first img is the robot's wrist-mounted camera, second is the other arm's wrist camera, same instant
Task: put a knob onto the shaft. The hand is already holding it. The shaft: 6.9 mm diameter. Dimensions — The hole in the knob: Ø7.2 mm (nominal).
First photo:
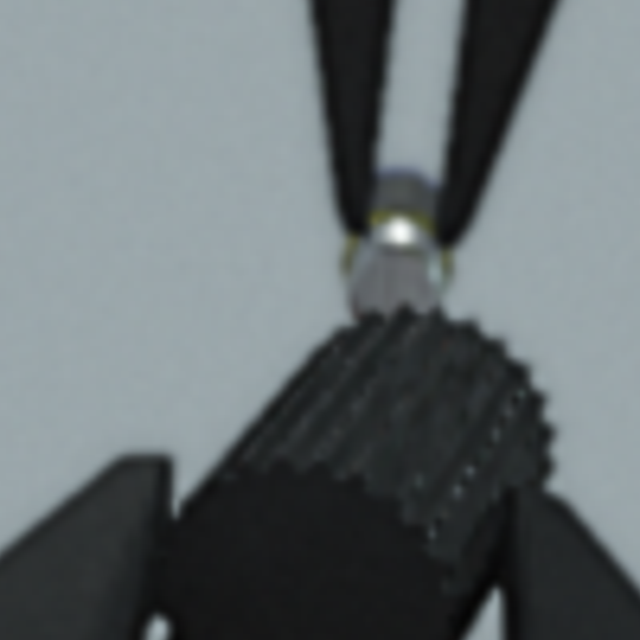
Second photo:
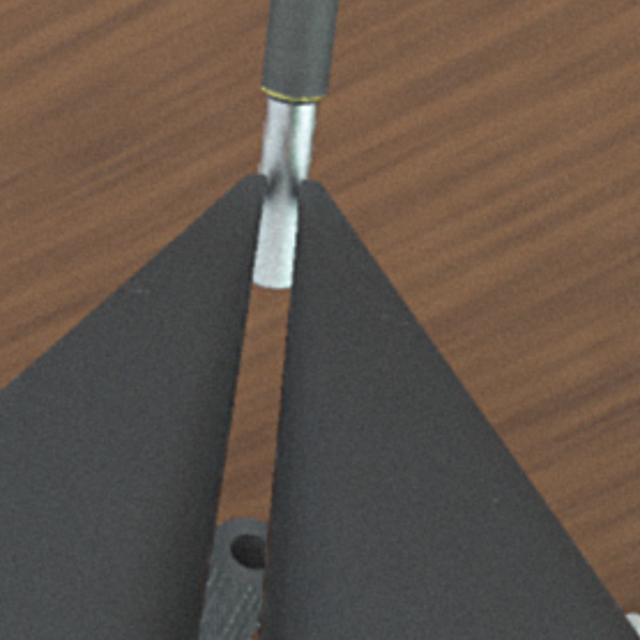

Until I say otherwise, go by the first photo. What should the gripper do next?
Tilt the knob's rear end 14° right and 13° up in the image, pivoting on its leading end. Move the knob 1.6 mm left and 3.5 mm up in the image. Then push it straight on.
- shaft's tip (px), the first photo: (395,293)
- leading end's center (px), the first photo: (421,436)
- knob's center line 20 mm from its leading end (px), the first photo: (317,585)
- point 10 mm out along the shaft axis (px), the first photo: (394,304)
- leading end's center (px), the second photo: (251,551)
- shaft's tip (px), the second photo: (271,281)
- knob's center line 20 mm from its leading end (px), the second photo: (218,612)
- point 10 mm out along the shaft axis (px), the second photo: (264,344)
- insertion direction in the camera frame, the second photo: [0.10, -0.96, -0.25]
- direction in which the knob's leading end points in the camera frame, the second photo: [0.29, -0.82, -0.49]
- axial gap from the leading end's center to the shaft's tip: 50.2 mm
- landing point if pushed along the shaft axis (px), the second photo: (287,273)
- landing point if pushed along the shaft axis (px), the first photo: (419,345)

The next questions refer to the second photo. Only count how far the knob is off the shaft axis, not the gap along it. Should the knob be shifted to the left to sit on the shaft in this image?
Yes

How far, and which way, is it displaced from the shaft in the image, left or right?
2.0 mm right
